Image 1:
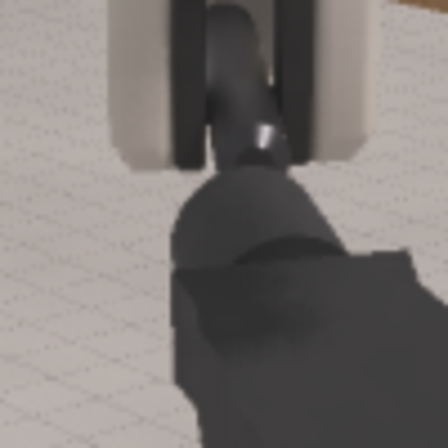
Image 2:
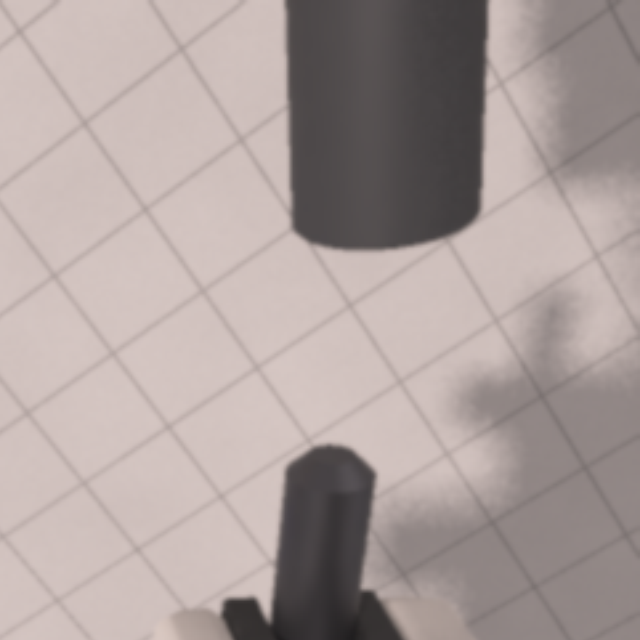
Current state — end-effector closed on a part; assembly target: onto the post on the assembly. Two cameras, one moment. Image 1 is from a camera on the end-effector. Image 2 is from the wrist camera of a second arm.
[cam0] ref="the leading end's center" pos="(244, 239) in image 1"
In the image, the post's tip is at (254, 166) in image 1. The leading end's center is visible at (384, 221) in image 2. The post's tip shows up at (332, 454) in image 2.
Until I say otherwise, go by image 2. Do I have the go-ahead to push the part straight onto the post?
No. Swing the part's back end 7° to the right, pivoting on its leading end. Move the part 1.2 mm to the left and 1.1 mm nearer to the camera. Then slide it straight on.
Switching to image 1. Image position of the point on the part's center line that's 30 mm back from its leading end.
(351, 422)
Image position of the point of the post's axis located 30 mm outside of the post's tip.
(290, 320)
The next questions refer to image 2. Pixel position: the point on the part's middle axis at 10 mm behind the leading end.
(384, 24)
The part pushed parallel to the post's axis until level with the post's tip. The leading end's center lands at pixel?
(355, 447)
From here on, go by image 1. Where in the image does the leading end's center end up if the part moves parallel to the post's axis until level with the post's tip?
(231, 177)
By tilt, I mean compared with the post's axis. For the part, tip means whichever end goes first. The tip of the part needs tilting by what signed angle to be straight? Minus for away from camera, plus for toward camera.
-2°
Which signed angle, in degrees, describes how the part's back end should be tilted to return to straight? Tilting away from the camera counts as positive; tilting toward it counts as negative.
-2°
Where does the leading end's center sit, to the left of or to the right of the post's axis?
left
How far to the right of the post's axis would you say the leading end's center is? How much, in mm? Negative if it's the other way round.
-1.6
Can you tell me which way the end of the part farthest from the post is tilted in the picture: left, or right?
Right
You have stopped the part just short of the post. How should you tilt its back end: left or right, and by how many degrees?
Left, 6°
